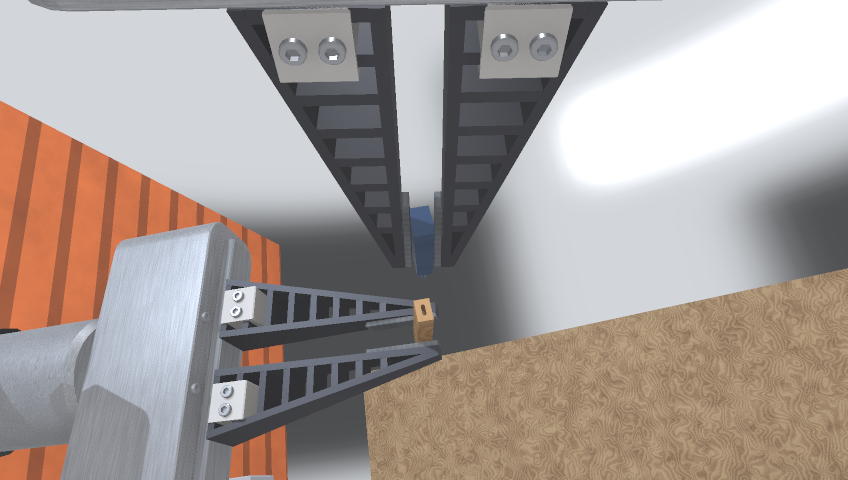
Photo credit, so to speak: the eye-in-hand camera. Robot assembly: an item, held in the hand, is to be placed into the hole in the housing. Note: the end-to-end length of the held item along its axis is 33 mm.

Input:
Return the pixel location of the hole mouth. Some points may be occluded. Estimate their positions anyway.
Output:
(423, 309)
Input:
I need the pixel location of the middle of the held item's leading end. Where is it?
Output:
(422, 274)
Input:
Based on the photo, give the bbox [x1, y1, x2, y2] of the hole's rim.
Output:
[420, 304, 426, 315]
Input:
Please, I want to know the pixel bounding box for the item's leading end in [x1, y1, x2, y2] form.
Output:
[420, 269, 425, 279]
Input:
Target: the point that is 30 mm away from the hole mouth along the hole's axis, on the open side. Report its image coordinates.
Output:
(425, 275)
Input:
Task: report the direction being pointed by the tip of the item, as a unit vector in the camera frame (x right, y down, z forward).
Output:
[0.01, 0.57, 0.82]
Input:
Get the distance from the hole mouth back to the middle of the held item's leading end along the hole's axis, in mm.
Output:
24 mm
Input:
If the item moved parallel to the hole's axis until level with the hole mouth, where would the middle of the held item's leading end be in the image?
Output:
(421, 302)
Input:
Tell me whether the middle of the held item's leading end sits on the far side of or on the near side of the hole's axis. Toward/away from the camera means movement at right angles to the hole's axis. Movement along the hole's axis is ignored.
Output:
far side
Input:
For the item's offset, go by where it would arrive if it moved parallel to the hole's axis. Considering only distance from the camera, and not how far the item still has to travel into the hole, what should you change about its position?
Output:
Move it closer to the camera
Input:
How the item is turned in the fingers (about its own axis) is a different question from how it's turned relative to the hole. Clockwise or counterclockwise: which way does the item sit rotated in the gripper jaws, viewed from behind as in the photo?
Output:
Counterclockwise
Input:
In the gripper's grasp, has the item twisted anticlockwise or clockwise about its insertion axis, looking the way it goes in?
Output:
Anticlockwise
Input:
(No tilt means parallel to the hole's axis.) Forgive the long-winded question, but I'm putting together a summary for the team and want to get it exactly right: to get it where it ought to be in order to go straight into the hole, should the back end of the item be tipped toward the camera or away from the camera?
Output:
Toward
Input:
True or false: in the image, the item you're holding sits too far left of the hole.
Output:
True
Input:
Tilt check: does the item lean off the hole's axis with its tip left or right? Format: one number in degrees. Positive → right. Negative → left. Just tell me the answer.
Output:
2
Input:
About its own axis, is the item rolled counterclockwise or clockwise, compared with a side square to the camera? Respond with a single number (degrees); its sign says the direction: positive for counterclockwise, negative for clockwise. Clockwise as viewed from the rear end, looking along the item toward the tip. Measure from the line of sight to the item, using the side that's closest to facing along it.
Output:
10
